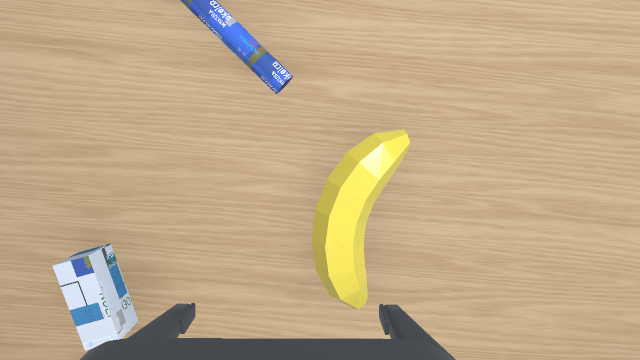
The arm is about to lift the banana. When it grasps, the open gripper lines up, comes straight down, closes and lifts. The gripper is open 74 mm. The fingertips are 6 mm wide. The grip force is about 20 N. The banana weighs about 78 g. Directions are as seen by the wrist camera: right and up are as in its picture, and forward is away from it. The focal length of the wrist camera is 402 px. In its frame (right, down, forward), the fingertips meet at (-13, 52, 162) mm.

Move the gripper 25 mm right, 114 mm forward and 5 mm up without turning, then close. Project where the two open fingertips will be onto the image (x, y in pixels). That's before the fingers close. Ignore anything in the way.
(283, 249) and (391, 250)

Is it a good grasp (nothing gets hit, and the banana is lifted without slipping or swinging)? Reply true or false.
true

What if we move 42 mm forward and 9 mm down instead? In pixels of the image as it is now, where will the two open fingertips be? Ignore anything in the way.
(221, 301) and (366, 301)

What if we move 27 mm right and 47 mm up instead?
(262, 191) and (444, 193)

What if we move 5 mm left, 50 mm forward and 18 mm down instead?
(215, 312) and (355, 313)

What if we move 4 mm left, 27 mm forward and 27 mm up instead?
(204, 233) and (361, 234)
